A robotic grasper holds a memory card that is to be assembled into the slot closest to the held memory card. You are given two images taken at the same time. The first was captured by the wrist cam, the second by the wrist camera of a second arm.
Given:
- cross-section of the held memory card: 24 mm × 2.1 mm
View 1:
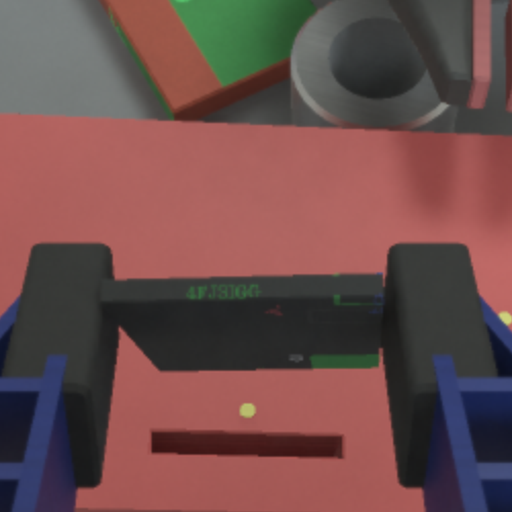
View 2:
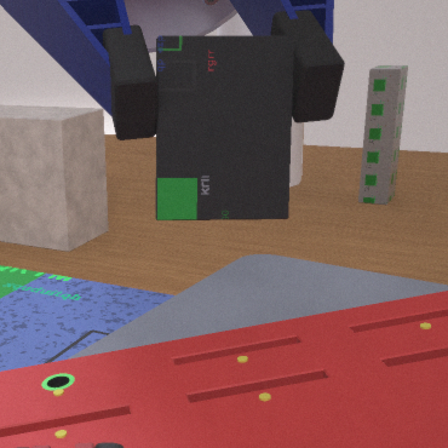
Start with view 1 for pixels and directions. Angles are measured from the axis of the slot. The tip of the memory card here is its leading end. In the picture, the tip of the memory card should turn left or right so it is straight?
left

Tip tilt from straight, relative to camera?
14° away from the camera.

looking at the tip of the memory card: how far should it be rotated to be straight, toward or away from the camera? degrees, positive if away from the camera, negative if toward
-14°

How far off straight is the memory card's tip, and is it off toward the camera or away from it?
14°, away from the camera
